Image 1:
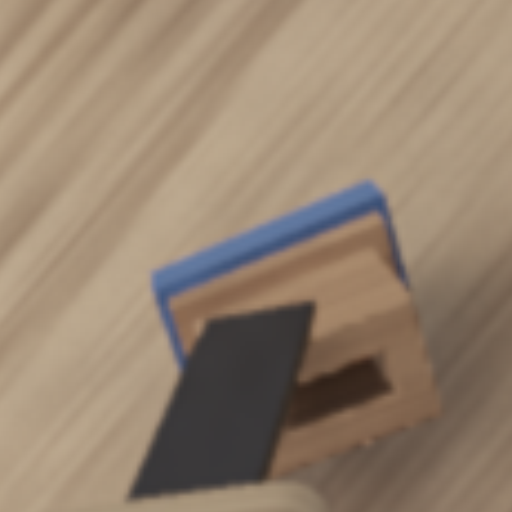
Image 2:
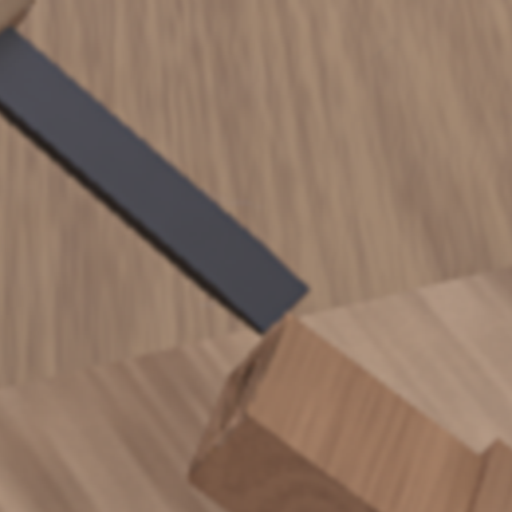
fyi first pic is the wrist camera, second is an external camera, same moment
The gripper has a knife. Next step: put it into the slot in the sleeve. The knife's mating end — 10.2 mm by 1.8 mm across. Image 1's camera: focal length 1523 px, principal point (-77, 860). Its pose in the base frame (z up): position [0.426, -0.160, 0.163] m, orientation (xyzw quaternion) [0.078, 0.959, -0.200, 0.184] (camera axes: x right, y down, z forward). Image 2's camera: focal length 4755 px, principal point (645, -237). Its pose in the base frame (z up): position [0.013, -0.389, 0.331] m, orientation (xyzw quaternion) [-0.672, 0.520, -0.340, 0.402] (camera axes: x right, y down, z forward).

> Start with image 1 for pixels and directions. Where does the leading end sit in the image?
(261, 313)

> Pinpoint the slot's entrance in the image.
(325, 397)

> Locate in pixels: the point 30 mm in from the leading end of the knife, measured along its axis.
(208, 457)

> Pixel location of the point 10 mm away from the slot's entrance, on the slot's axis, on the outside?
(338, 425)

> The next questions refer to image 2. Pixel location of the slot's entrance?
(236, 394)

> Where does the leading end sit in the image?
(286, 313)

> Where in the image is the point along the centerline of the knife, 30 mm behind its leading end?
(79, 134)

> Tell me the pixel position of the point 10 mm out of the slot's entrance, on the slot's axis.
(163, 340)

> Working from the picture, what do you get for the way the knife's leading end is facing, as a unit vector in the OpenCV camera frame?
[0.76, 0.64, -0.10]

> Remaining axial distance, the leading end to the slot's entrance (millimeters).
1 mm

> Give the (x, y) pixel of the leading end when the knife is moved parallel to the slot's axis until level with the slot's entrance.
(296, 320)

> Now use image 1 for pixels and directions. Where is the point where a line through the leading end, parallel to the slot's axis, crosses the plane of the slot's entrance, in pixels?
(260, 310)

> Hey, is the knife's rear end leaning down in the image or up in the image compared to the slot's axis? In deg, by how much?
down, 10°

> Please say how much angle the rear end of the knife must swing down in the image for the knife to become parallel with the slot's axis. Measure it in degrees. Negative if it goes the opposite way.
-10

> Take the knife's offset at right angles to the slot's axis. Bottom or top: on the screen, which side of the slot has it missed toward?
top

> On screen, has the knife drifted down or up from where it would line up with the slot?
Up

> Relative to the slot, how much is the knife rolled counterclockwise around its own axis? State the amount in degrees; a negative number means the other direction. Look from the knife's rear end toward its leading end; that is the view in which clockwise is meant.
-9

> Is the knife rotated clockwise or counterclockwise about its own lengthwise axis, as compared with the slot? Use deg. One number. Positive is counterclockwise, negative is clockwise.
-9

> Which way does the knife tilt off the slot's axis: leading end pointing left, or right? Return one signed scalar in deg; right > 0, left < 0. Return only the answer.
11

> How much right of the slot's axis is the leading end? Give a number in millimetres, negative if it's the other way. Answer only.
-7

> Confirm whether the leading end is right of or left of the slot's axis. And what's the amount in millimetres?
left, 7 mm
